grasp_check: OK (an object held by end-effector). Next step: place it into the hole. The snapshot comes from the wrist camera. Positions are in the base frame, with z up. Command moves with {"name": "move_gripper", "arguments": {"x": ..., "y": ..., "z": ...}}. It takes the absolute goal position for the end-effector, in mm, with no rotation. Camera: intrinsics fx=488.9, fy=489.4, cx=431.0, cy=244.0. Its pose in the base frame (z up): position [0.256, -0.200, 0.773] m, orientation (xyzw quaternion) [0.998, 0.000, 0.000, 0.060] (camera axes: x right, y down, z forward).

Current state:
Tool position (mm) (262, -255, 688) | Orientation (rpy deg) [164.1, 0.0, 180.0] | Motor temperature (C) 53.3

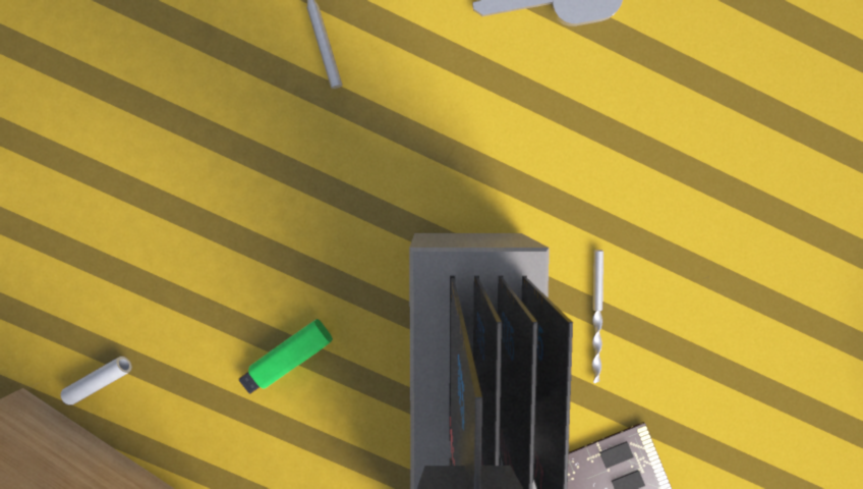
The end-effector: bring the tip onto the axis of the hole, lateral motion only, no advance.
{"name": "move_gripper", "arguments": {"x": 262, "y": -255, "z": 688}}
